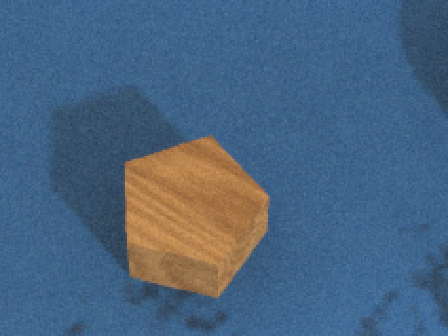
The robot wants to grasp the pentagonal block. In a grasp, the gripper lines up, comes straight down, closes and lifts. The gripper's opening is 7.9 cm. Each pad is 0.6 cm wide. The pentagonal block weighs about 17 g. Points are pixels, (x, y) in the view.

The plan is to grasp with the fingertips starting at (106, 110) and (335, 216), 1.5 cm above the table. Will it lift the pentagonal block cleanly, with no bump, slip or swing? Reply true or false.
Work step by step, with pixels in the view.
Way in: clear.
The fingers overlap it by 0.6 cm from their tips.
They only catch its edge, so the first finger pushes it aside.
Answer: false
